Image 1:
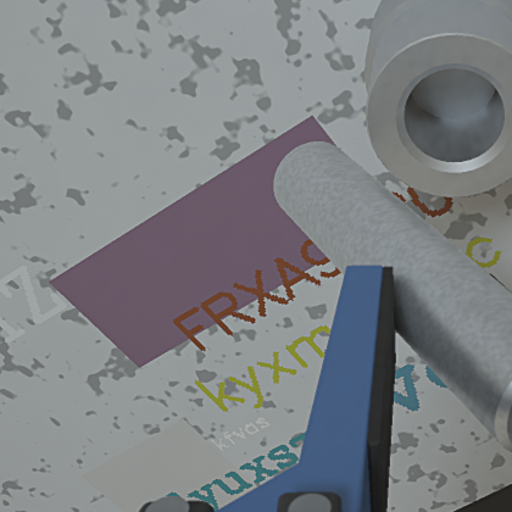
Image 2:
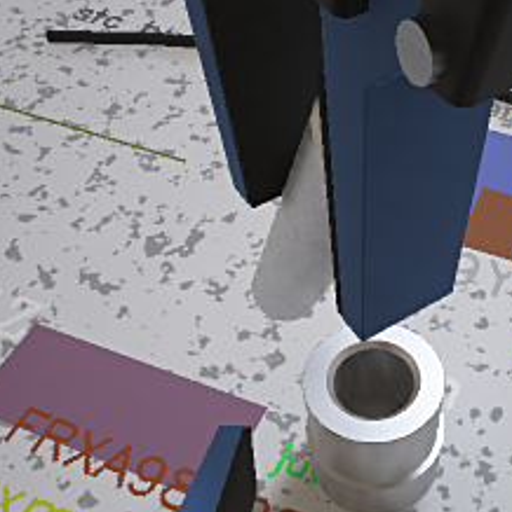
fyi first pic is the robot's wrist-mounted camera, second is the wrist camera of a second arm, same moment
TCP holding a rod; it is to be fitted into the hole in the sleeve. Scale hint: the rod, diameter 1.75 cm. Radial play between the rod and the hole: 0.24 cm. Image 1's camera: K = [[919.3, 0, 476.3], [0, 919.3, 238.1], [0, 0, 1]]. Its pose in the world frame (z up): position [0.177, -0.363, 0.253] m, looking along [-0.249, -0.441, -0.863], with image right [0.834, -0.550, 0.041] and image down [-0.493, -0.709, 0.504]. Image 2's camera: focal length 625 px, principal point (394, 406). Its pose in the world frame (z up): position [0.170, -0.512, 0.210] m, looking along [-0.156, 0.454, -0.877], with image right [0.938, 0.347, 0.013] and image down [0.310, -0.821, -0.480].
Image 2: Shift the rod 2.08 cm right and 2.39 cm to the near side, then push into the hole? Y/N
No. Swing the rod's tail end 14° left and 26° to the far side, pivoting on its leading end. Then make that move, and slide it straight in.
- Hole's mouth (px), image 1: (454, 119)
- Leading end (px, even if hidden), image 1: (310, 178)
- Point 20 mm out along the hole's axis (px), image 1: (456, 158)
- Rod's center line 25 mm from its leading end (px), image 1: (361, 226)
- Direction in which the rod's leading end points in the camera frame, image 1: [-0.52, -0.42, 0.74]
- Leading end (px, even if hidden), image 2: (284, 290)
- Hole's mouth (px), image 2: (373, 379)
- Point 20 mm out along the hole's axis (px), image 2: (372, 336)
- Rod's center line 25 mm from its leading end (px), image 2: (299, 262)
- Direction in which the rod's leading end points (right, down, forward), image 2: [-0.31, 0.08, 0.95]
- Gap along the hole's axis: 1.24 cm
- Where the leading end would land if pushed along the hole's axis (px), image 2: (290, 318)
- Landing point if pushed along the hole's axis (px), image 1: (317, 153)
